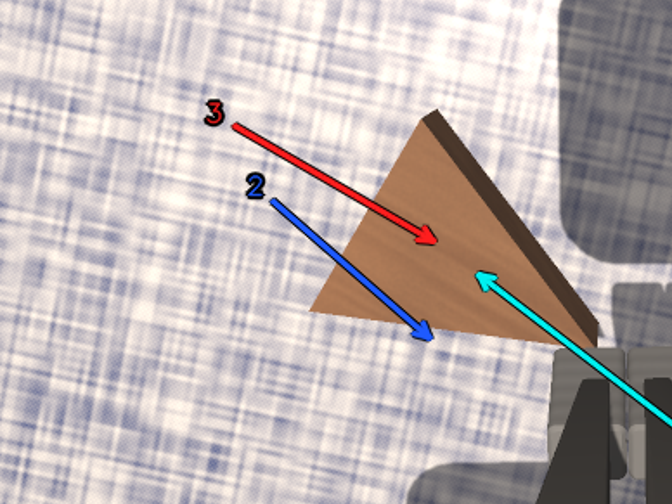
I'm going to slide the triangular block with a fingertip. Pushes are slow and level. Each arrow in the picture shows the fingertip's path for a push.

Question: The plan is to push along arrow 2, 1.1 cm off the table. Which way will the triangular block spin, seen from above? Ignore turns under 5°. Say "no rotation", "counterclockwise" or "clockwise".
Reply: counterclockwise
